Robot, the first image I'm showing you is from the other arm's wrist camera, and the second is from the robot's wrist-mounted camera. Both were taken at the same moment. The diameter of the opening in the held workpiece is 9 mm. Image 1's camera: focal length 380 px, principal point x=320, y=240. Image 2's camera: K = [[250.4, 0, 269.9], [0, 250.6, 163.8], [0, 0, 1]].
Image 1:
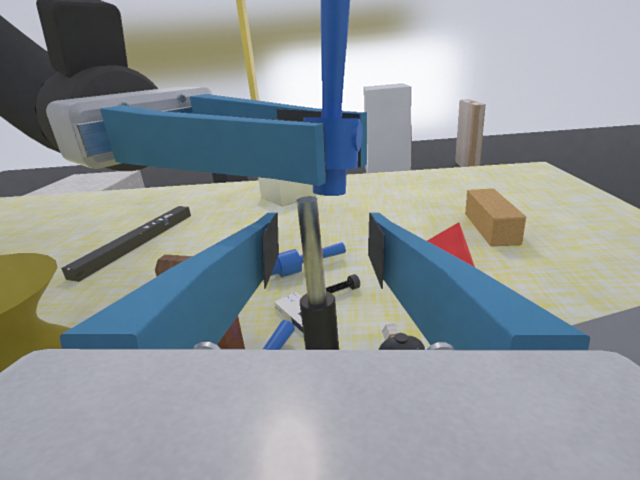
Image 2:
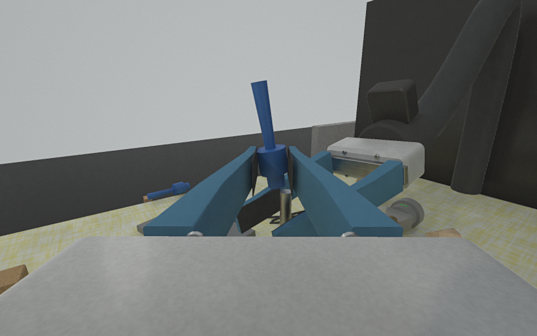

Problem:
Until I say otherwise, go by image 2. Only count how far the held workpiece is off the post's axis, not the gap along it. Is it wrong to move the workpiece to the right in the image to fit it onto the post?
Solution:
No

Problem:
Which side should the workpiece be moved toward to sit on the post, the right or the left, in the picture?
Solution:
right

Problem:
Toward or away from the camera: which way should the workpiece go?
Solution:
Toward the camera

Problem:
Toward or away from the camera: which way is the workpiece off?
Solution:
Away from the camera
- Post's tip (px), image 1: x=306, y=199
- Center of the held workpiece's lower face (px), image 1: x=329, y=193
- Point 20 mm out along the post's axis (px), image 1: x=301, y=148
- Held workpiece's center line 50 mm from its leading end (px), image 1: x=333, y=51
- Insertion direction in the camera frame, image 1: [0.08, 0.90, 0.42]
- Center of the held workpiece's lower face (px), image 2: x=277, y=185
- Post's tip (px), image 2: x=285, y=191
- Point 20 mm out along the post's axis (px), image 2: x=286, y=163
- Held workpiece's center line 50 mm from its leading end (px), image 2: x=264, y=116
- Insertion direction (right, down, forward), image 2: [0.00, 0.96, 0.29]
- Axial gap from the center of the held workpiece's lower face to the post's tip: 2 mm
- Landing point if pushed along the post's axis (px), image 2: x=277, y=187
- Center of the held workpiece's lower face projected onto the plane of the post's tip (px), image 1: x=329, y=197

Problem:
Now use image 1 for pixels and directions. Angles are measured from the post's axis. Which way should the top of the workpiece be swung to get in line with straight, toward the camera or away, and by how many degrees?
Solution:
Toward the camera, 7°

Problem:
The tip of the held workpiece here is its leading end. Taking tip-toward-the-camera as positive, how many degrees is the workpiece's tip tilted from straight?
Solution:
7 degrees

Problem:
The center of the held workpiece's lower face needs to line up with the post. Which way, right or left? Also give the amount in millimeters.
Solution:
Left, 9 mm

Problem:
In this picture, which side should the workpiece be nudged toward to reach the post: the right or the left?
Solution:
It should be nudged toward the left.
